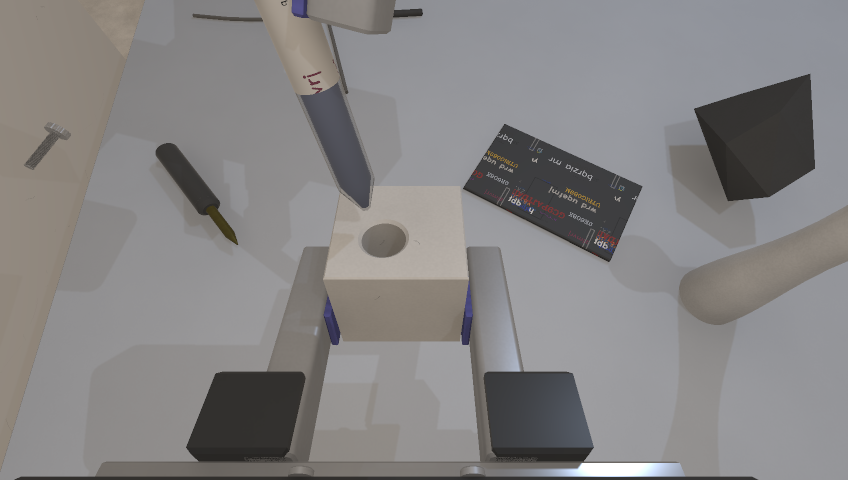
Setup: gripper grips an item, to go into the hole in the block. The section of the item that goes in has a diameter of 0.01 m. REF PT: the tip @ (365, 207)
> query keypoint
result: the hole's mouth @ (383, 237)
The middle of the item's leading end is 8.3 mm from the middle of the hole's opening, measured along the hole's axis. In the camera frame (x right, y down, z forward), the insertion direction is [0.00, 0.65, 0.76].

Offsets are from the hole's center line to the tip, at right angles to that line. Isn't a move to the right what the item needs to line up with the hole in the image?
Yes
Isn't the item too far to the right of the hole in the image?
No
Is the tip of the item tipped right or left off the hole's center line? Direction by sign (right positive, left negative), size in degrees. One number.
10
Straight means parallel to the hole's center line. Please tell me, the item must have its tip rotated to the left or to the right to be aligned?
To the left.
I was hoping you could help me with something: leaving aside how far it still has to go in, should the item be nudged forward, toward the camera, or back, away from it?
forward
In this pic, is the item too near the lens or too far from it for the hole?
Too far
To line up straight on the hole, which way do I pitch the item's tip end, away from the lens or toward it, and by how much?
Away from the lens, 5°
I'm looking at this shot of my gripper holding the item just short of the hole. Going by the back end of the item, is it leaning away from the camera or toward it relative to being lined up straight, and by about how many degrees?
Away from the camera, 5°
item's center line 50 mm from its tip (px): (288, 11)
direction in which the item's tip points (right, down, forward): [0.19, 0.68, 0.71]
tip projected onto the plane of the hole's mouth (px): (369, 227)
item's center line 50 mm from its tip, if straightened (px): (335, 12)
